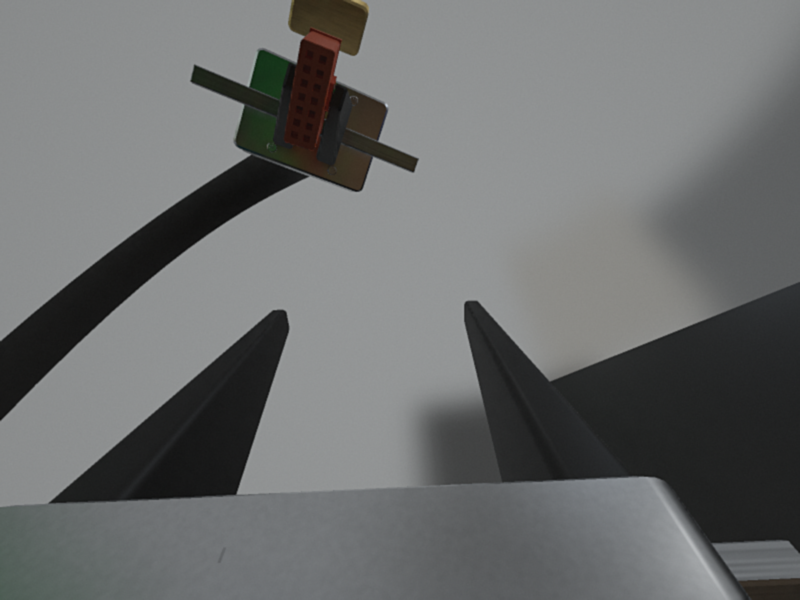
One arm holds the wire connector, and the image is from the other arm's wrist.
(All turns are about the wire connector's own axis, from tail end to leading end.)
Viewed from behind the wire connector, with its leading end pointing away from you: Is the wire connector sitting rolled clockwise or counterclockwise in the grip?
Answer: Clockwise
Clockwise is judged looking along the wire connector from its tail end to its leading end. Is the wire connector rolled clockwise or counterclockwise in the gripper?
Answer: Clockwise
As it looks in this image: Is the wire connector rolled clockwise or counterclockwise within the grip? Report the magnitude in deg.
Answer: Counterclockwise, 4°
